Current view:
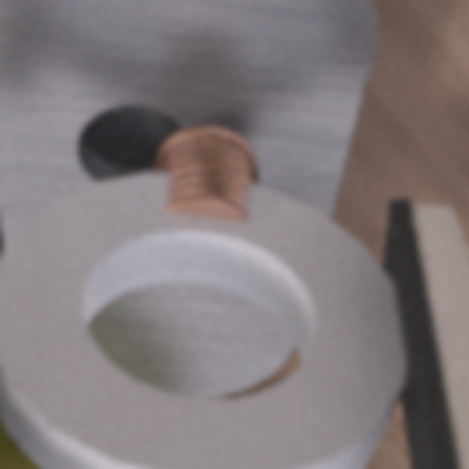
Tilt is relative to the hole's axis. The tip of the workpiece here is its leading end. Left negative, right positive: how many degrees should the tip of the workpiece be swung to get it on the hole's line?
-3°
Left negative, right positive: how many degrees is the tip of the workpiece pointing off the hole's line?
3°
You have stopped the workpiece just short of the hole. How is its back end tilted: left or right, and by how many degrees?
Left, 3°
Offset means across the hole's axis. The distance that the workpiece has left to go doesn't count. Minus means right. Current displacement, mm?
-7.1 mm
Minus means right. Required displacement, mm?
7.1 mm
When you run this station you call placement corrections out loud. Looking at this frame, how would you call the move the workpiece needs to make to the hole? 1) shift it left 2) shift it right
1
